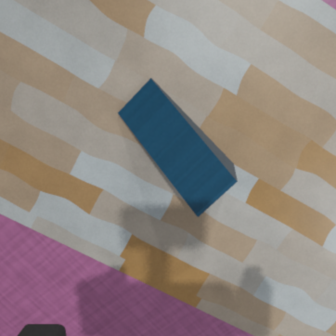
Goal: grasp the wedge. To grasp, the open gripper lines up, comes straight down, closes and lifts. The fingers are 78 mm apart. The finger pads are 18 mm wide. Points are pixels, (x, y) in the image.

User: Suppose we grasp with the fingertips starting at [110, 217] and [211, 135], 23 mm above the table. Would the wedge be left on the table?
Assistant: No.
